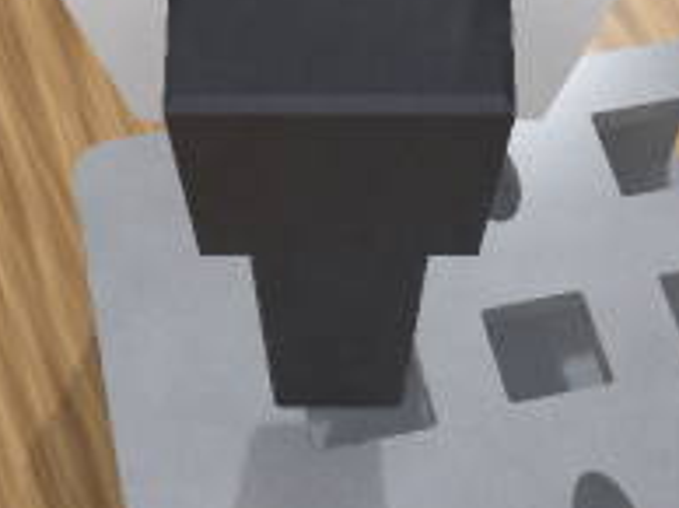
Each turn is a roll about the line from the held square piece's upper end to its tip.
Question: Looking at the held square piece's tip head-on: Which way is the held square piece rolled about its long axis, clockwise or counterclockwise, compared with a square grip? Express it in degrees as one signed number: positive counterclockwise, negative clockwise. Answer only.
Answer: 0
